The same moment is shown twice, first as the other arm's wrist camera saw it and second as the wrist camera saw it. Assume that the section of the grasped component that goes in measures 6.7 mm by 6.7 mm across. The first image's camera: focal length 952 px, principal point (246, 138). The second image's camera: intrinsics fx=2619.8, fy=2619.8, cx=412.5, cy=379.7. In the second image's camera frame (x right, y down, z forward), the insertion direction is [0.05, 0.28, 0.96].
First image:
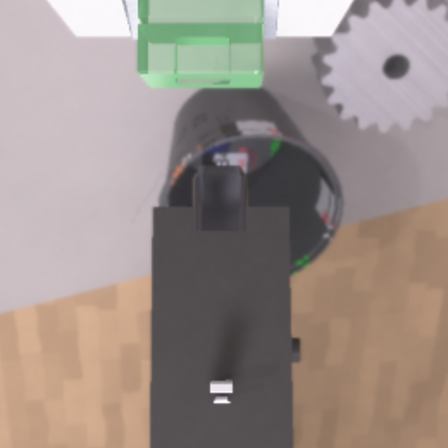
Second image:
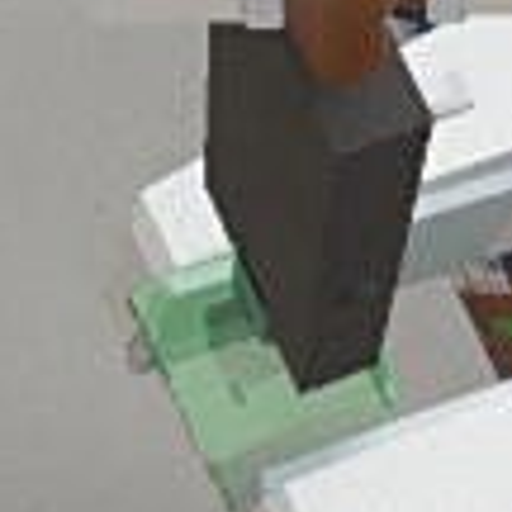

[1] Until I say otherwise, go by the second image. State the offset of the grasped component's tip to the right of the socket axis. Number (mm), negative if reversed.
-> 2.8

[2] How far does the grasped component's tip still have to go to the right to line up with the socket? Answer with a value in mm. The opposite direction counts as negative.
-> -2.8

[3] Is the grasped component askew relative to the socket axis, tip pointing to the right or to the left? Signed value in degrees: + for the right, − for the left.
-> -8

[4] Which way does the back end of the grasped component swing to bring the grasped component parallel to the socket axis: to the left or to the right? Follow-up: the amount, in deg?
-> left, 8°

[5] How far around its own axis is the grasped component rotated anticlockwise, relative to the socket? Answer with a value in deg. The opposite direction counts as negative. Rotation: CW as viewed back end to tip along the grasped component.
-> -2

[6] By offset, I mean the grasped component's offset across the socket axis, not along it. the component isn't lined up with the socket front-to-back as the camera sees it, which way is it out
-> forward, toward the camera

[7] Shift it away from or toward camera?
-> Away
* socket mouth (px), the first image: (202, 81)
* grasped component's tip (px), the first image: (220, 169)
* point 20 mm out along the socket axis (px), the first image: (202, 235)
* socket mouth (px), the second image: (256, 334)
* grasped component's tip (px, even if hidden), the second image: (286, 301)
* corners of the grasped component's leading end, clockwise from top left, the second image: (238, 283), (305, 257), (334, 320), (267, 346)
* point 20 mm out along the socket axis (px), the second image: (226, 248)
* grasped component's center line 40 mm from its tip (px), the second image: (318, 49)
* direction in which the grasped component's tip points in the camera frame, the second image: [-0.09, 0.33, 0.94]
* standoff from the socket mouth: 11.5 mm
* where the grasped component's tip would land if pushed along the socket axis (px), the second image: (300, 348)
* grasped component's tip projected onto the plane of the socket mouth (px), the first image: (220, 79)
